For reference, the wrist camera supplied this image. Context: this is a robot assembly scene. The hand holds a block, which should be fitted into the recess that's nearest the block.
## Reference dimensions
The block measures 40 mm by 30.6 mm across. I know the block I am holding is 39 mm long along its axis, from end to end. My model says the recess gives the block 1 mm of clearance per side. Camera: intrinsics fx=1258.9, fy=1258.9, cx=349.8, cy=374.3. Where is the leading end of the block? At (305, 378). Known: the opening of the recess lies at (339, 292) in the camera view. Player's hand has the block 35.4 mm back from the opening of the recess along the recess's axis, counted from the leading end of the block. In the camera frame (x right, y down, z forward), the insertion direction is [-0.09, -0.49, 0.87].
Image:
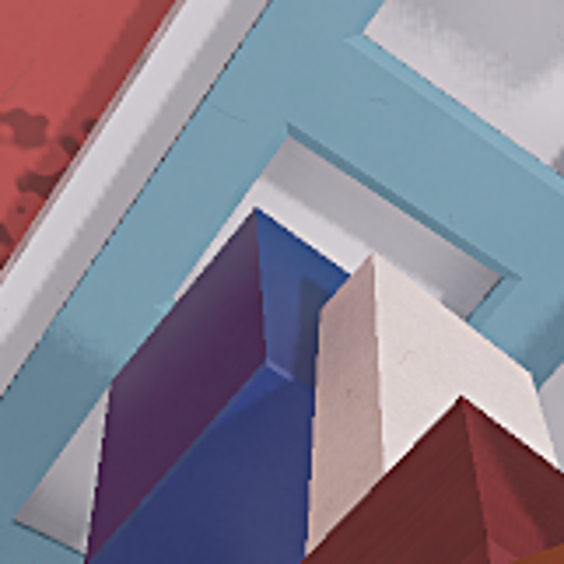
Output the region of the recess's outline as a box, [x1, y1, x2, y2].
[170, 138, 505, 427]
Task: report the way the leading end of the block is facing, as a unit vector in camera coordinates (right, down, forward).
[-0.09, -0.49, 0.87]
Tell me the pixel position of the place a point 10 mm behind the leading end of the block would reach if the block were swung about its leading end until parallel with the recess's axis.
(310, 417)
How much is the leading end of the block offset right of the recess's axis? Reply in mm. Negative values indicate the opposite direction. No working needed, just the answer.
-7
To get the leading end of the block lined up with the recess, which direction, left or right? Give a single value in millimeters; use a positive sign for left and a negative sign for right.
-7
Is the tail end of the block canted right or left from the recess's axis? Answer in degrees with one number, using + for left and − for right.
-0.1
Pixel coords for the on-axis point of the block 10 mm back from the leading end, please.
(310, 417)
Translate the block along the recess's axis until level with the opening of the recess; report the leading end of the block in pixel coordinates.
(291, 265)
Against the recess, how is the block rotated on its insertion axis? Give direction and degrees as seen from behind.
Clockwise 3.6°
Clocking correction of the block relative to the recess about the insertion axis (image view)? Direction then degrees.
CCW 3.6 deg
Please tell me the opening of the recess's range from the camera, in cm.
19.9 cm
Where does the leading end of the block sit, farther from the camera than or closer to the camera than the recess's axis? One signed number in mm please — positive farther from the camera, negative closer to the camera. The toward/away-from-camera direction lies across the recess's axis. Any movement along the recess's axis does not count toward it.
-6
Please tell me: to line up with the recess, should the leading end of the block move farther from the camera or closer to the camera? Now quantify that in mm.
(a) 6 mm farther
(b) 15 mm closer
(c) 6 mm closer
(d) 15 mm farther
a
